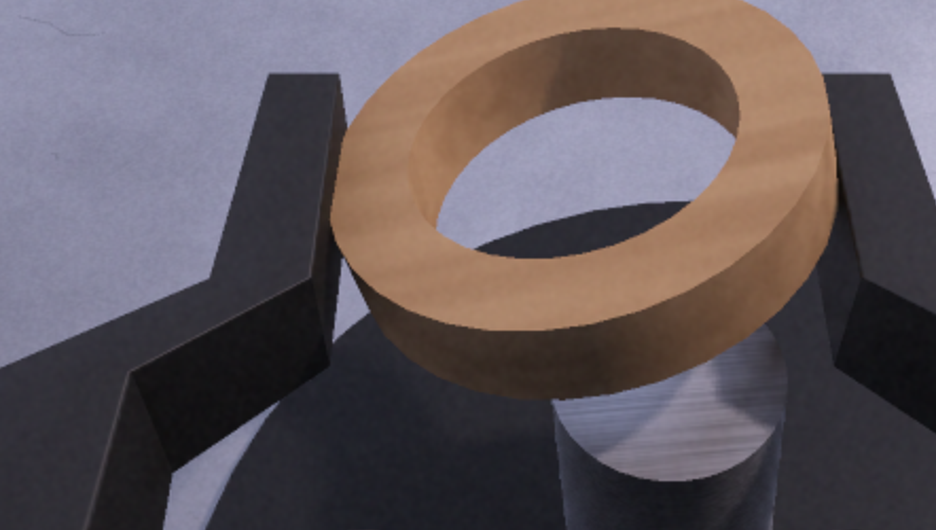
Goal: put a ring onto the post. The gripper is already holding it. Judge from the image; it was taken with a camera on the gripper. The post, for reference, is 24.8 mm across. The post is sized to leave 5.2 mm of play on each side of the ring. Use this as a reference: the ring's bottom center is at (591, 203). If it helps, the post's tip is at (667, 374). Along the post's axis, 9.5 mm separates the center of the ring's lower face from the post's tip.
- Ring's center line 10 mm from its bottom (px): (570, 135)
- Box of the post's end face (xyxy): [550, 281, 787, 481]
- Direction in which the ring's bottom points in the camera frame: [0.24, 0.74, 0.63]
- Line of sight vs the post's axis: 33.9 degrees
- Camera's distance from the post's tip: 14.3 cm
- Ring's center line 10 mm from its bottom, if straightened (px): (587, 139)
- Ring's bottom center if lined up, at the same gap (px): (667, 320)
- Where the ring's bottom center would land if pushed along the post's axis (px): (594, 258)

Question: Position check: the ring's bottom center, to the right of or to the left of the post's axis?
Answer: Left

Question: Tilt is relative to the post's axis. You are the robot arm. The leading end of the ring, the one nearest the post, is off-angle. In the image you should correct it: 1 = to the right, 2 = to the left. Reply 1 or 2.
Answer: 2

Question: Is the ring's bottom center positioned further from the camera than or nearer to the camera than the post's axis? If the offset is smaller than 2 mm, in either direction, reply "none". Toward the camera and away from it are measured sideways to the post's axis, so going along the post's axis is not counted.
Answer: Further

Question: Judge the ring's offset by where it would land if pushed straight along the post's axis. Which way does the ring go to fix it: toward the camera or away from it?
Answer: Toward the camera, 15.8 mm.

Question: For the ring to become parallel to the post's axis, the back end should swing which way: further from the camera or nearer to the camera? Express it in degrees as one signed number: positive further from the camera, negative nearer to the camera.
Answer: -5.0

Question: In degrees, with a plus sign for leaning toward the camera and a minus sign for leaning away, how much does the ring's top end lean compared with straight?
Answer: -5.0°
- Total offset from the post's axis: 17.5 mm
